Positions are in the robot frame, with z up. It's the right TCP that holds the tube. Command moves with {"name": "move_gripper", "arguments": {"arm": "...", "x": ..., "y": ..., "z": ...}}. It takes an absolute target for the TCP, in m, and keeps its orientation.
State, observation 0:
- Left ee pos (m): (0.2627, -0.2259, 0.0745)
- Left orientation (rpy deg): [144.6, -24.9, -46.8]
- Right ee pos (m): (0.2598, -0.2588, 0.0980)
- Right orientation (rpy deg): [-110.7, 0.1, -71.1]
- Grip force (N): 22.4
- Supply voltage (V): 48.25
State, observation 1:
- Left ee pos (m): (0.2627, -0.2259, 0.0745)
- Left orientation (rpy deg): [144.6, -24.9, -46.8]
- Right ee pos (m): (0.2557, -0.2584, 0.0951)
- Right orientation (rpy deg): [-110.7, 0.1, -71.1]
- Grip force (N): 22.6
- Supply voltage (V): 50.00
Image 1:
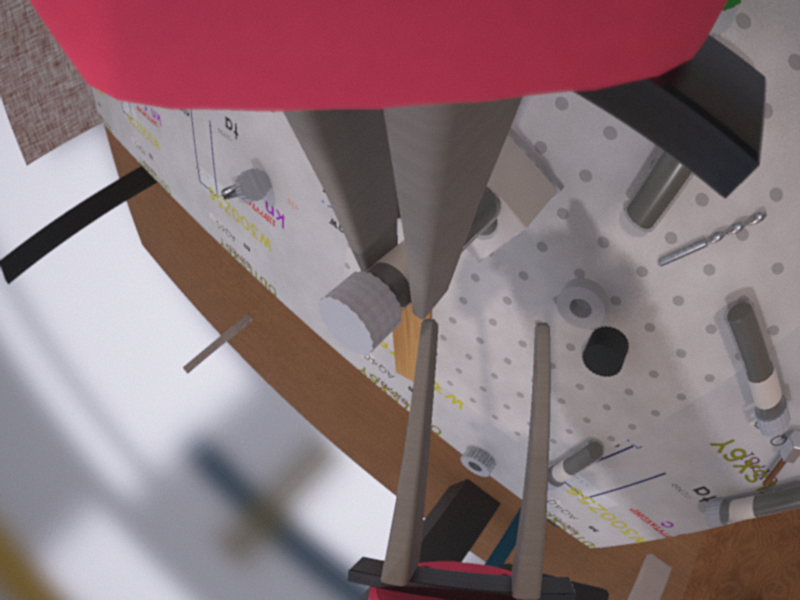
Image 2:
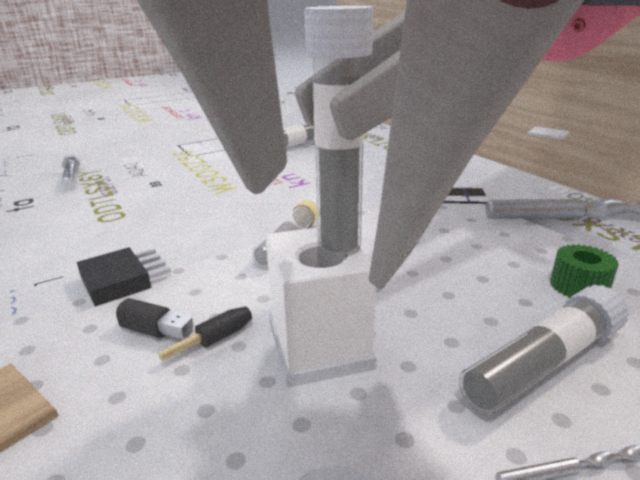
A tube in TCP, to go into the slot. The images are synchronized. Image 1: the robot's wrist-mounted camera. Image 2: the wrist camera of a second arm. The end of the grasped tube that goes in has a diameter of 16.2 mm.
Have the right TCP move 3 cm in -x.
{"name": "move_gripper", "arguments": {"arm": "right", "x": 0.2257, "y": -0.2584, "z": 0.0951}}
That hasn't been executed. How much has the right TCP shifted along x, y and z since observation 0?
(-0.0041, 0.0004, -0.0029)
